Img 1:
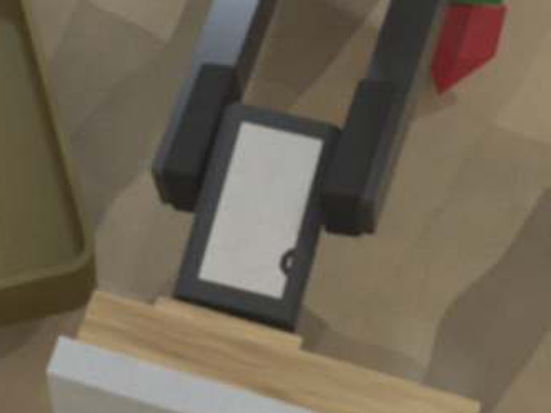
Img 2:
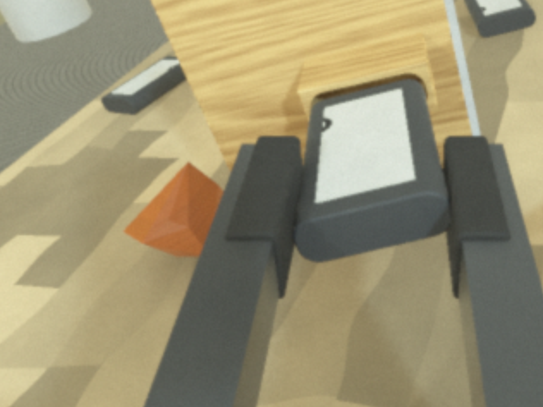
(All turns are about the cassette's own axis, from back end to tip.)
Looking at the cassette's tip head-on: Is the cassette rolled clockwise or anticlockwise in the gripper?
Clockwise
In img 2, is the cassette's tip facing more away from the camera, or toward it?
Away
